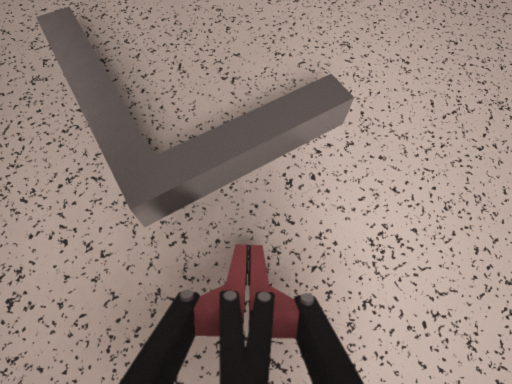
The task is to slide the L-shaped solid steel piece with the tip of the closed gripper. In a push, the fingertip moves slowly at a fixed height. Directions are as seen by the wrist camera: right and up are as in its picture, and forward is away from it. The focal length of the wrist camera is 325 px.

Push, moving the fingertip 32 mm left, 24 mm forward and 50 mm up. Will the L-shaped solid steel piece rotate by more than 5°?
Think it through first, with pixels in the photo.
The push goes from (248, 255) to (190, 155).
In the photo, it goes mostly up.
The center of mass is at (167, 119).
The push's line passes through the center of mass.
Pushing up, through the center of mass, slides it with almost no turn.
Answer: No

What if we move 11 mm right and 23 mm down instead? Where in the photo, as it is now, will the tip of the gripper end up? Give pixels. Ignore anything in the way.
(271, 305)
